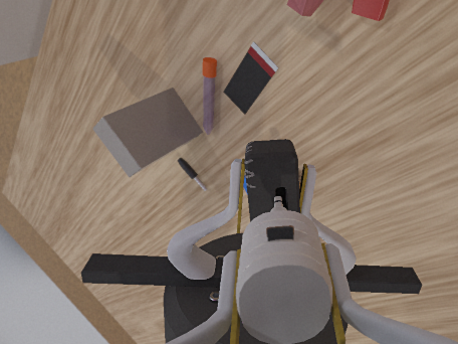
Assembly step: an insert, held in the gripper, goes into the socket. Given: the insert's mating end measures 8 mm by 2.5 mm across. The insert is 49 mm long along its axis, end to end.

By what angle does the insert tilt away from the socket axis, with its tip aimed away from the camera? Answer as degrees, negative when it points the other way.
0

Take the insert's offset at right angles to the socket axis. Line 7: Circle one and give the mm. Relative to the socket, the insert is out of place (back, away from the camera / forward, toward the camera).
Back, away from the camera, 1.4 mm

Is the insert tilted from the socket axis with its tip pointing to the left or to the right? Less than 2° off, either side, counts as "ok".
ok

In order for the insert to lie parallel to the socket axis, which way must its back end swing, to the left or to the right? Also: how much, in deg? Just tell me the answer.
1° right

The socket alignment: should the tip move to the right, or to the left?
right
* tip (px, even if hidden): (278, 204)
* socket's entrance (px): (281, 200)
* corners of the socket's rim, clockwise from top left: (275, 187), (286, 187), (287, 212), (276, 213)
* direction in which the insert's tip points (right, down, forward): [-0.06, -0.37, 0.93]
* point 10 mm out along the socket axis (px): (283, 214)

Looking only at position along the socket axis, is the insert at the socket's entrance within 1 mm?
yes
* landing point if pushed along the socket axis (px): (278, 204)
